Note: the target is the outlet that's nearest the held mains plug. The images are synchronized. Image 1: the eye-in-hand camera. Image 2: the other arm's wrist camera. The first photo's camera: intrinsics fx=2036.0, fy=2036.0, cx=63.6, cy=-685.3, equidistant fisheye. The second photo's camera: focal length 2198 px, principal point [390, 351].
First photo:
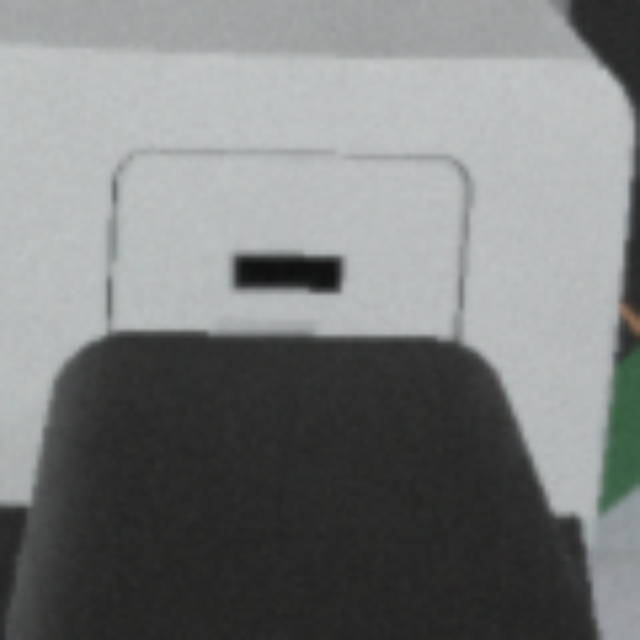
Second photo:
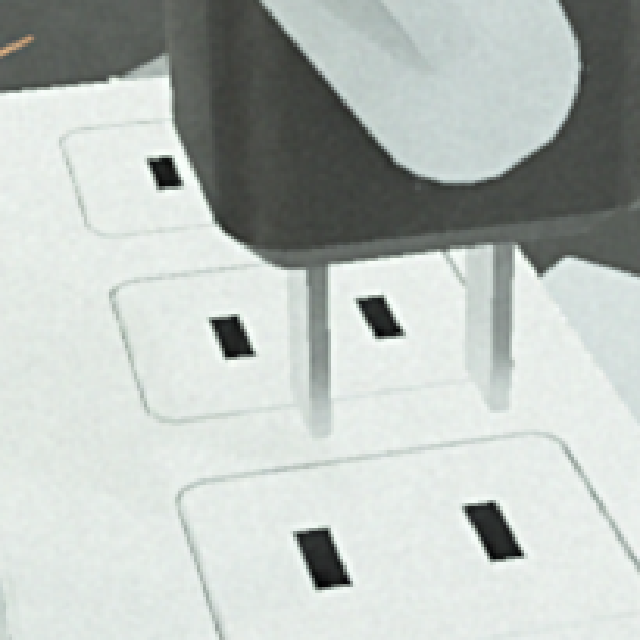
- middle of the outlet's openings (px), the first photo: [282, 356]
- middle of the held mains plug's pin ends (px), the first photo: [259, 417]
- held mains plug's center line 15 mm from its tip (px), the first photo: [266, 516]
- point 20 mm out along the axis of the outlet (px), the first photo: [295, 475]
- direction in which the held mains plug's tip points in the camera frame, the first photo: [0.06, 0.13, 0.99]
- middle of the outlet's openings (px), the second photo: [408, 544]
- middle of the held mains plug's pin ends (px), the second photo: [399, 405]
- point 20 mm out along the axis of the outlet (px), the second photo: [408, 302]
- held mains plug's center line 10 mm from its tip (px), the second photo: [399, 280]
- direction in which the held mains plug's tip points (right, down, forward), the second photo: [0.00, 0.86, 0.51]
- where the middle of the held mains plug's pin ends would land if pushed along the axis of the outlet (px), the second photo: [400, 530]
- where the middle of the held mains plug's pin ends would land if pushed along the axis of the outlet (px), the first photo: [254, 357]
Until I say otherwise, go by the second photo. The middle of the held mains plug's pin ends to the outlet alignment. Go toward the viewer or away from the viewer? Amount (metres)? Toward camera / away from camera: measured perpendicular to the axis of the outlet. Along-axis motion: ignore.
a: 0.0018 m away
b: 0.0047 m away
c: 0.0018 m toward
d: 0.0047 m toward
c
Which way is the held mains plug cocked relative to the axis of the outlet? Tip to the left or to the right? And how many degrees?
0 degrees
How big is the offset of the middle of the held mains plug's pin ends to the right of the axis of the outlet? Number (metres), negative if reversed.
-0.0006
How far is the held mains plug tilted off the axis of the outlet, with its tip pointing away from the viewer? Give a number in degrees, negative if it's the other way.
0
